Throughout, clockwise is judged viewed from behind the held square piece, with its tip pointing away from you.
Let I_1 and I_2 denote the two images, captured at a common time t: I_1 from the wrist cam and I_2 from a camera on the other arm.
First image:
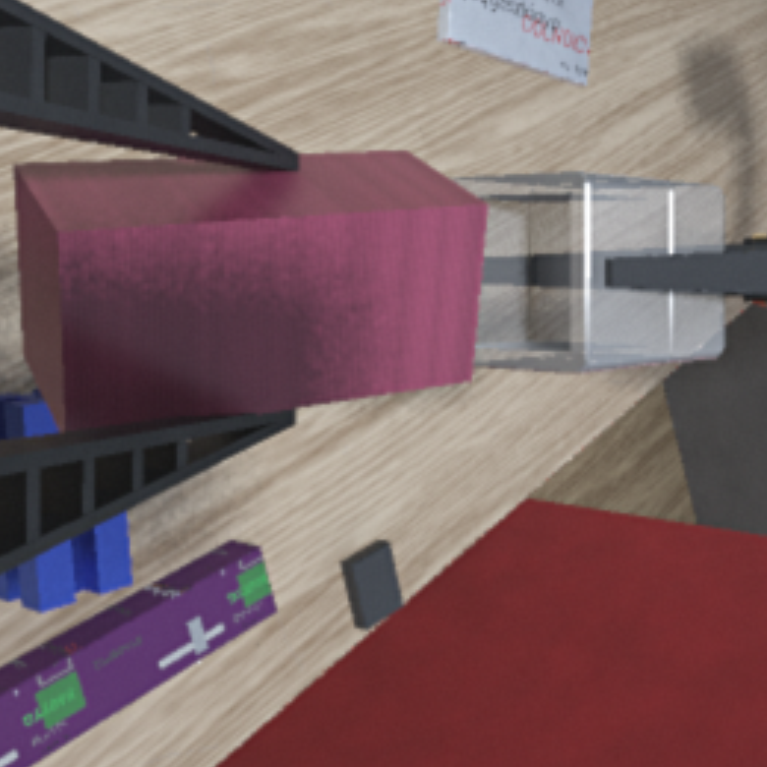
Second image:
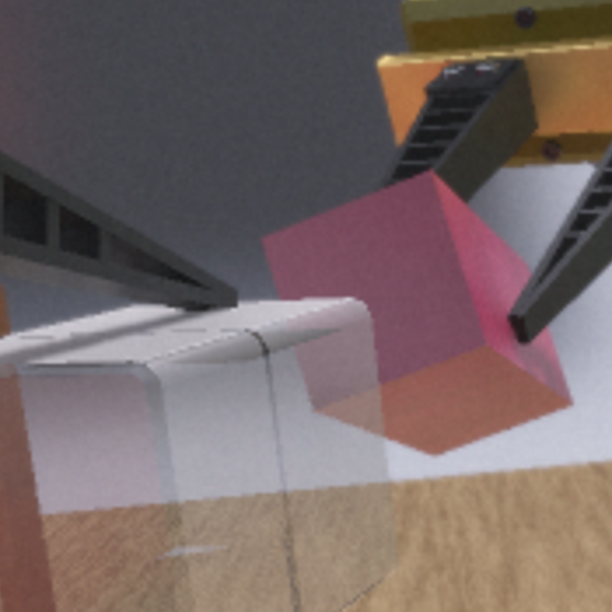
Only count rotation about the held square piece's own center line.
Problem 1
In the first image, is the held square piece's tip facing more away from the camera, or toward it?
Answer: away
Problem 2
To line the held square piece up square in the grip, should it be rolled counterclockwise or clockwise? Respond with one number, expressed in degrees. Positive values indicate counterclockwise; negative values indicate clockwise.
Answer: 21
